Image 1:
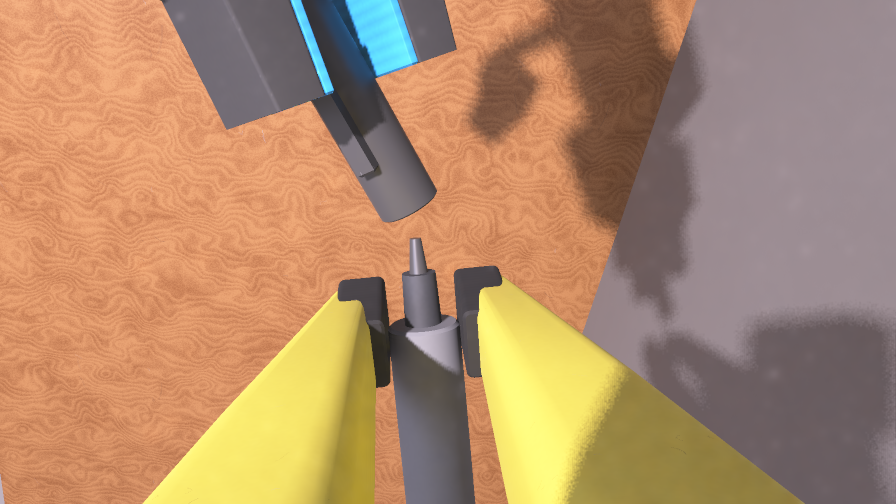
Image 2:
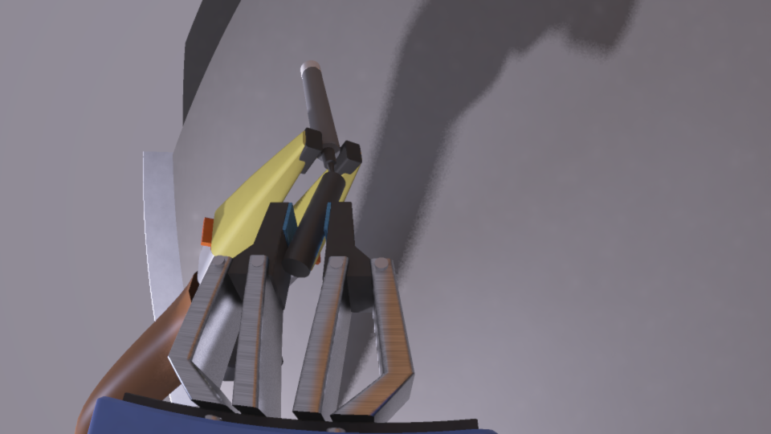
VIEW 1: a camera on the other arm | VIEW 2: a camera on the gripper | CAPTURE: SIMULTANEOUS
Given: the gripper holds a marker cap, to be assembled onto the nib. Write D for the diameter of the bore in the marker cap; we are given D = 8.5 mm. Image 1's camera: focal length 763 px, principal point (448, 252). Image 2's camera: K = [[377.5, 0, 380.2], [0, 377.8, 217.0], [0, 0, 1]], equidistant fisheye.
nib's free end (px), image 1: (415, 238)
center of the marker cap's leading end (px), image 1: (409, 206)
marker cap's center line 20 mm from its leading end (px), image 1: (354, 109)
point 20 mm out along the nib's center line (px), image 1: (404, 128)
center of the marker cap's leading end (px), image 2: (334, 181)
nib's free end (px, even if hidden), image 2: (332, 173)
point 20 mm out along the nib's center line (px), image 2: (339, 204)
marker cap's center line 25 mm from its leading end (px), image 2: (316, 219)
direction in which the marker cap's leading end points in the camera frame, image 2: [0.20, -0.70, 0.69]
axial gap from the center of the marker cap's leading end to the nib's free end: 5.9 mm
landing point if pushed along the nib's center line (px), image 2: (332, 172)
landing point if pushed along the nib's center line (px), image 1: (413, 238)

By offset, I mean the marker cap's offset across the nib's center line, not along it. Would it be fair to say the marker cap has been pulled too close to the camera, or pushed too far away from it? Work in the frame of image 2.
pulled

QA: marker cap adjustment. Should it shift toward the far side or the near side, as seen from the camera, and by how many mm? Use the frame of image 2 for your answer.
Far side, 0.7 mm

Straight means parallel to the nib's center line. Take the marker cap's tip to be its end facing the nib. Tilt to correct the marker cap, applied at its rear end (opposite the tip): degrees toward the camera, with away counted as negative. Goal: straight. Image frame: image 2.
-6.4°

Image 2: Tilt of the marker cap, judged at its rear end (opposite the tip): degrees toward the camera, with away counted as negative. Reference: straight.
6.4°

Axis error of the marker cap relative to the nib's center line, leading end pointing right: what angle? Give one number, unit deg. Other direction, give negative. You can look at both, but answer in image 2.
24.8

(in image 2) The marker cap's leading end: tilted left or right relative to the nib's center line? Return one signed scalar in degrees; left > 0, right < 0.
-24.8

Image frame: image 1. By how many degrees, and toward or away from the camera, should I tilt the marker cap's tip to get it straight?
10.3 degrees, toward the camera.
